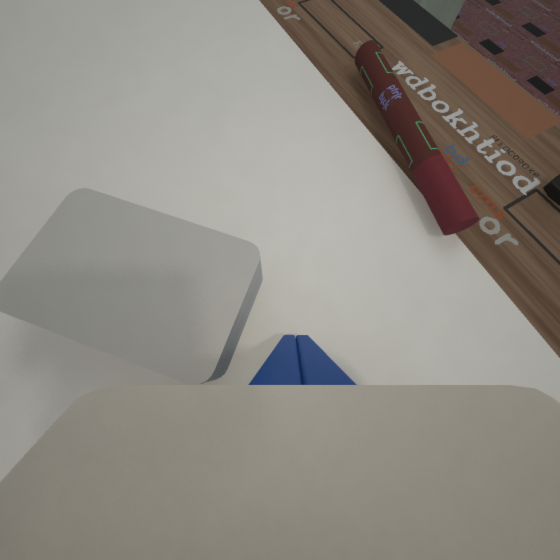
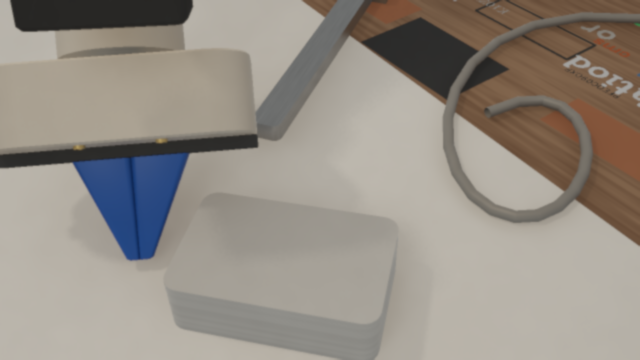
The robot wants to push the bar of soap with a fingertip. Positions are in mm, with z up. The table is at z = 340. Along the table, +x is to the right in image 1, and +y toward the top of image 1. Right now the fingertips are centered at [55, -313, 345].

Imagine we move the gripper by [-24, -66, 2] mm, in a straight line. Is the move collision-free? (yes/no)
yes

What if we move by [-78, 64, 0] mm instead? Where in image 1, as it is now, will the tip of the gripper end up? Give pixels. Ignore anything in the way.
[142, 212]

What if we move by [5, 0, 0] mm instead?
[306, 338]

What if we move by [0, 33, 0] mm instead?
[294, 269]
